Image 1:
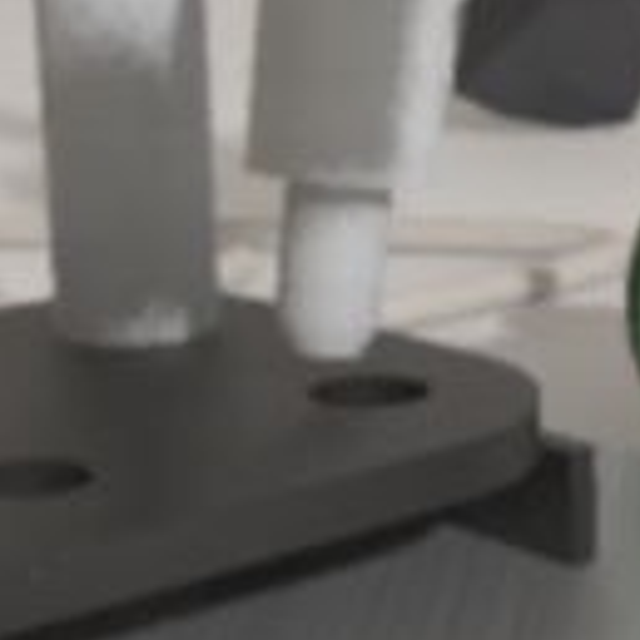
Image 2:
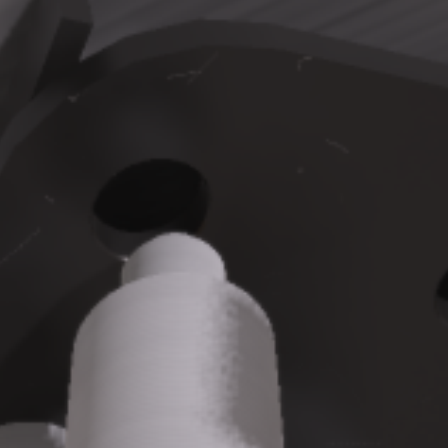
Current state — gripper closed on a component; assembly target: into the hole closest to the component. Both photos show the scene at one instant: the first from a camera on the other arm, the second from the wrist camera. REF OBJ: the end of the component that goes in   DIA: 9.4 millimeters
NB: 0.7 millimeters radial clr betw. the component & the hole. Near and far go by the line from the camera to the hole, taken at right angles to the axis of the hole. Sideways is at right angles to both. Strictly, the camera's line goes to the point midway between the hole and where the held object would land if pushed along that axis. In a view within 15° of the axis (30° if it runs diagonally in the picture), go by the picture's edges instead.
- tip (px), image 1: (324, 351)
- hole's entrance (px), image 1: (368, 390)
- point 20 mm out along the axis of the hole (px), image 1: (360, 167)
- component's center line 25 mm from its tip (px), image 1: (348, 67)
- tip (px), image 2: (171, 262)
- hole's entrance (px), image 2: (150, 212)
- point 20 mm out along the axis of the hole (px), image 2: (180, 341)
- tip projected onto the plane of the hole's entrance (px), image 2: (166, 240)
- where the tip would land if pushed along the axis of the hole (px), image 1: (326, 391)
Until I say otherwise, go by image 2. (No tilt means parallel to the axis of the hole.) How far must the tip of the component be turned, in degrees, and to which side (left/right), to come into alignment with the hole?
7 degrees, left
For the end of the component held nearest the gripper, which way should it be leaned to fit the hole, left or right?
right
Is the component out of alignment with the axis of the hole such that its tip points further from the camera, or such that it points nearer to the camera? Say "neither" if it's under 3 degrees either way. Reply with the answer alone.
further
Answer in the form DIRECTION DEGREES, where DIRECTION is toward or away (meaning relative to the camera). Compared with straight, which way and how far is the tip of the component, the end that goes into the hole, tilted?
away 5
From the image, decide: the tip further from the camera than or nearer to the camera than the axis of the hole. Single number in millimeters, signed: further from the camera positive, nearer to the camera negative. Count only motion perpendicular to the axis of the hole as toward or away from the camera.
3.6
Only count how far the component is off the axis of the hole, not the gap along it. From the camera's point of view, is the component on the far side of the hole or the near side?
The far side
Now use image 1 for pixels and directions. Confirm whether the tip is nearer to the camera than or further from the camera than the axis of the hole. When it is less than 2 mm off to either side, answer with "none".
none
